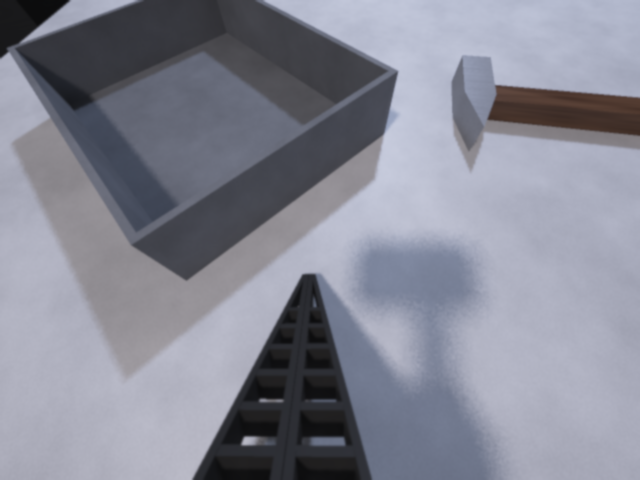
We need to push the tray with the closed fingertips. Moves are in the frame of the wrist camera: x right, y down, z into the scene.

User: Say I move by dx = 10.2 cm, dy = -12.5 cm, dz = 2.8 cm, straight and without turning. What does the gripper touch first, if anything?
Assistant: Nothing
